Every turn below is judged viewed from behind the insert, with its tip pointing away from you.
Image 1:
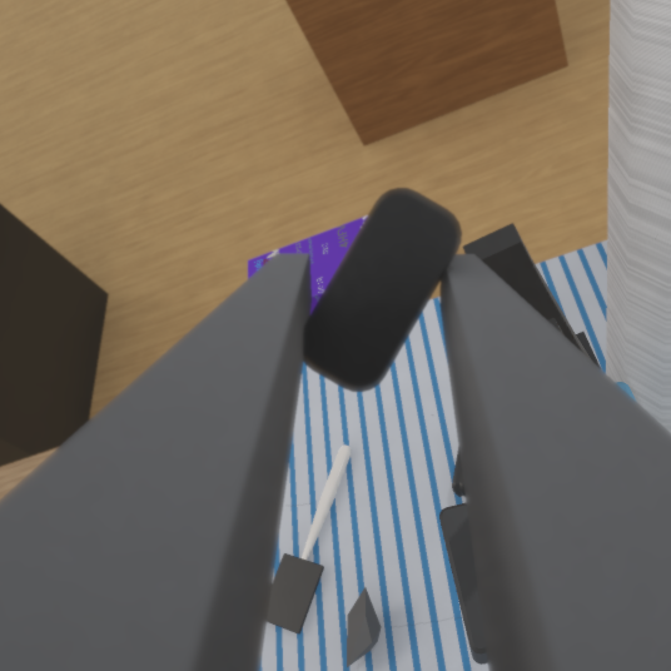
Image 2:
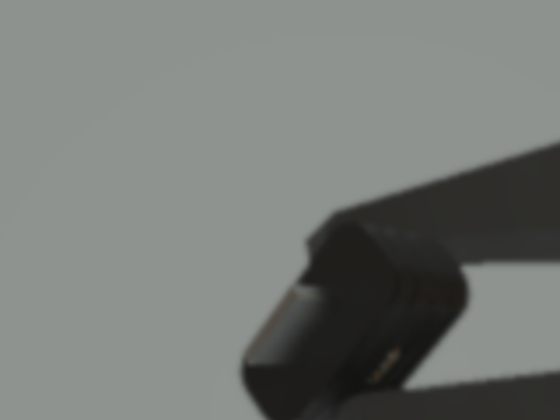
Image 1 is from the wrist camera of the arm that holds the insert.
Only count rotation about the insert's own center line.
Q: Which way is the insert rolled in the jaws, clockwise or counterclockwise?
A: Clockwise

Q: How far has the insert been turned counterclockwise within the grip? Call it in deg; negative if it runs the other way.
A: -30
